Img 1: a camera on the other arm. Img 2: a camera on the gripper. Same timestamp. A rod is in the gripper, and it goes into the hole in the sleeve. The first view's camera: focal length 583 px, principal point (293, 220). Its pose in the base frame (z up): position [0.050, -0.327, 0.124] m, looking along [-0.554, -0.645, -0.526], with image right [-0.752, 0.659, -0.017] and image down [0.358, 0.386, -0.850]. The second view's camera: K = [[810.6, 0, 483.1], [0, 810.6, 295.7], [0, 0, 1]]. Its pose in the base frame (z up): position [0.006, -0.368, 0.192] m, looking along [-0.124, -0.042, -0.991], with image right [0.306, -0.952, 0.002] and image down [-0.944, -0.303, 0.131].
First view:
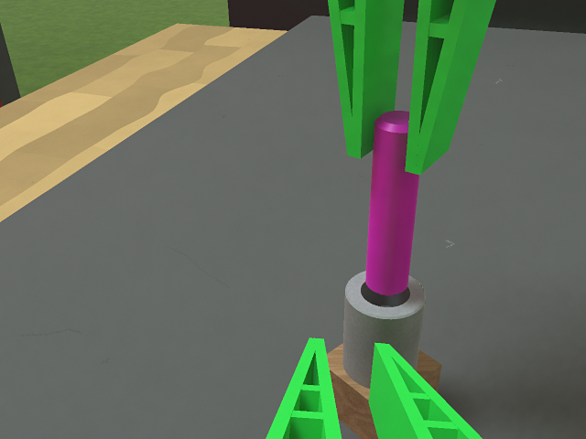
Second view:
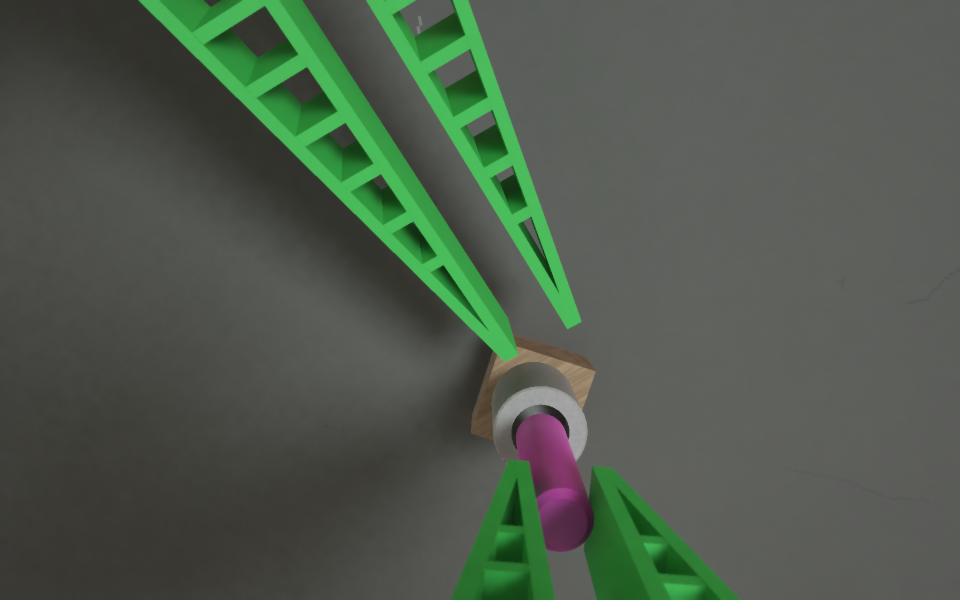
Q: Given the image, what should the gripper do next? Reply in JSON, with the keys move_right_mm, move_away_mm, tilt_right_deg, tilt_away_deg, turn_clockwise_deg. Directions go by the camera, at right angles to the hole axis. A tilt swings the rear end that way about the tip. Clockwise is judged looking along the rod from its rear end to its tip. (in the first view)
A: {"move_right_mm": -0.2, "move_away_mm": -0.2, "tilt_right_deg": 0, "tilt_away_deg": 0, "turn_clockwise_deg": 0}
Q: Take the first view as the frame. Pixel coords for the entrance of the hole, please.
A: (385, 291)
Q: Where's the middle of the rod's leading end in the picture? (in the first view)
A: (386, 285)
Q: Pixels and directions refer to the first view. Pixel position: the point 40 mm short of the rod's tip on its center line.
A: (399, 123)
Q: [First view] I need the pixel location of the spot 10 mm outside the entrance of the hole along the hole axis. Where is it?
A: (388, 256)
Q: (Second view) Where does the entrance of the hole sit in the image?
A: (540, 433)
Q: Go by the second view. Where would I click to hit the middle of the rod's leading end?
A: (540, 436)
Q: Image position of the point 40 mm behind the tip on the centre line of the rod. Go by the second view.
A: (560, 519)
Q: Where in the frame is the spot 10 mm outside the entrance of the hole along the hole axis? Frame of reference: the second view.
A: (544, 449)
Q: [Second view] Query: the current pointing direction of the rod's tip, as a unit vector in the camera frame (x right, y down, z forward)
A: [0.00, -0.13, 0.99]
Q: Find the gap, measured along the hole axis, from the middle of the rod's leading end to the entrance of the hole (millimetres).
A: 2 mm
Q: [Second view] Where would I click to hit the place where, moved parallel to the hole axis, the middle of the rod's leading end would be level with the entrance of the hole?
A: (539, 434)
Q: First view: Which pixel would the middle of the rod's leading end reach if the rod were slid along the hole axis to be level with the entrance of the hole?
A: (385, 291)
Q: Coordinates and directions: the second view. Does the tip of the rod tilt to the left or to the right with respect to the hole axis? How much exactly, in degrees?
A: left, 0.1°
